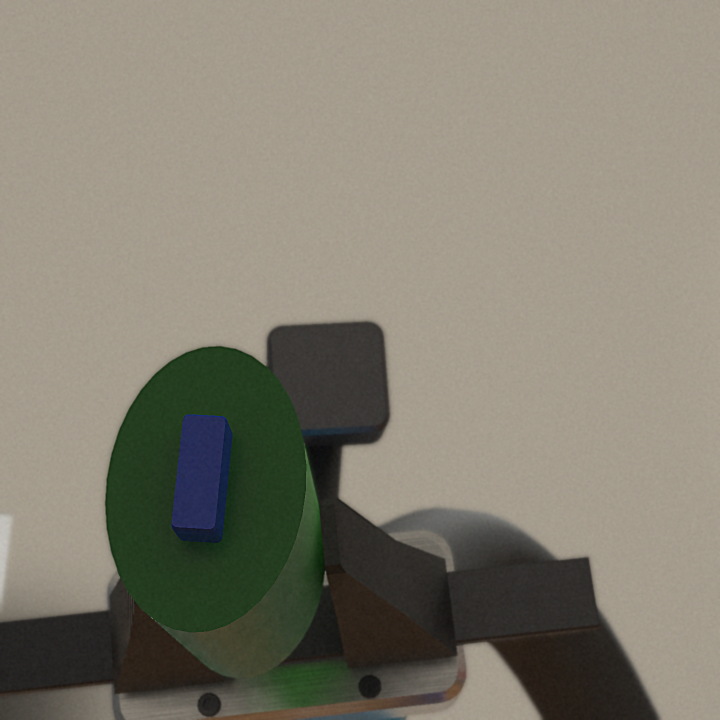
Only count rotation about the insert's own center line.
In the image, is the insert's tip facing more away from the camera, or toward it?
toward

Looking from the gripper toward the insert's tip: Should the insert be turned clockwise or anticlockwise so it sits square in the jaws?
clockwise
